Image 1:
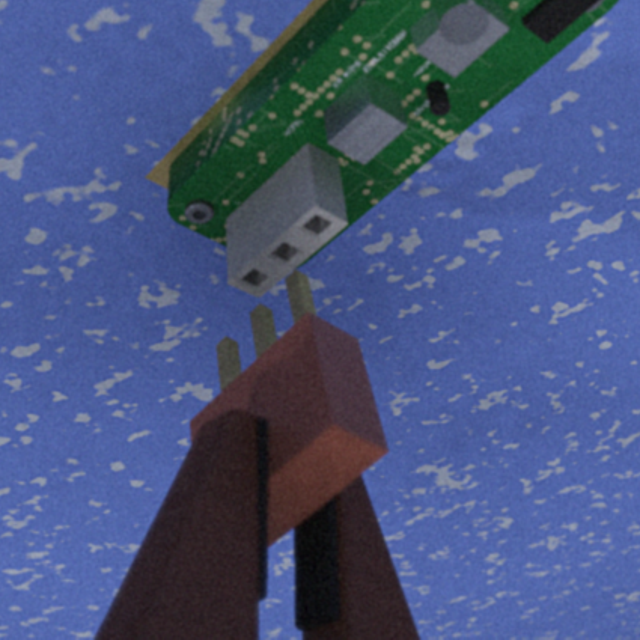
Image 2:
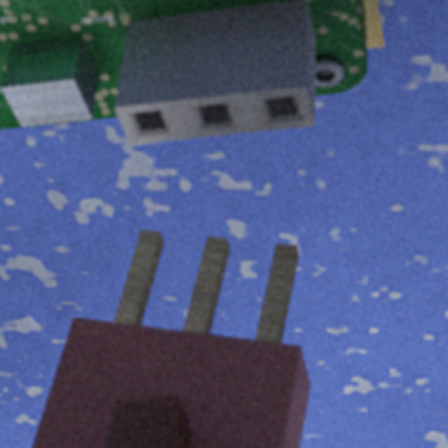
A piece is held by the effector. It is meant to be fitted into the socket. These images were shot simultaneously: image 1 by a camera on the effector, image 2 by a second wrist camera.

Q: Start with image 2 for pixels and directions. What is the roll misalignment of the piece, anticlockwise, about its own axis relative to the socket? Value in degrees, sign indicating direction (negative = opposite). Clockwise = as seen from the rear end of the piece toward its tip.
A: -3

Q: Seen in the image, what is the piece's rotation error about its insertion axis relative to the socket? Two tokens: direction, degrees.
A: clockwise 3

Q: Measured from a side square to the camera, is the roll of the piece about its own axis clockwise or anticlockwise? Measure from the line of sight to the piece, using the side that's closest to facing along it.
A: anticlockwise

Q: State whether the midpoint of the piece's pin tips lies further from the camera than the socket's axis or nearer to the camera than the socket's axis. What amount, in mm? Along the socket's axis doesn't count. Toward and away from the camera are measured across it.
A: 6 mm further

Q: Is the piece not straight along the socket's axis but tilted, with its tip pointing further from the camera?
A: no

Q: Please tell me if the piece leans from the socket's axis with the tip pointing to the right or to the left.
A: right

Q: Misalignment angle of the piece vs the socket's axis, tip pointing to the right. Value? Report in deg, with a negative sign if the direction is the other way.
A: +9
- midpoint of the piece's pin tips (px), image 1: x=260, y=311
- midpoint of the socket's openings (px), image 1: x=285, y=254
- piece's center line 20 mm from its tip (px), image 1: x=277, y=416
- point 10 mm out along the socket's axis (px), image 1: x=289, y=303
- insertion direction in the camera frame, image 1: [-0.05, -0.70, 0.71]
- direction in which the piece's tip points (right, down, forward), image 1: [-0.13, -0.58, 0.80]
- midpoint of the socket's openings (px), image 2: x=214, y=116
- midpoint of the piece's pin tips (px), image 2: x=218, y=242
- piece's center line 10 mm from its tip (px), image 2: x=199, y=320
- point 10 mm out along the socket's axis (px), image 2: x=209, y=183
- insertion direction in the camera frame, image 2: [0.08, -0.76, 0.64]
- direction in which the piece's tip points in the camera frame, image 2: [0.24, -0.79, 0.56]
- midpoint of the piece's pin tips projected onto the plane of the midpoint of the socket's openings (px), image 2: x=225, y=147
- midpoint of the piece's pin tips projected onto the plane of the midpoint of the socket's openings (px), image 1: x=257, y=240

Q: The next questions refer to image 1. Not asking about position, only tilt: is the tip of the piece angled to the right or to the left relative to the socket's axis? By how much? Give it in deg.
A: 5° left

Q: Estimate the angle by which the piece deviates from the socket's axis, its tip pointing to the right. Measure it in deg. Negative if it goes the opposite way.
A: -5
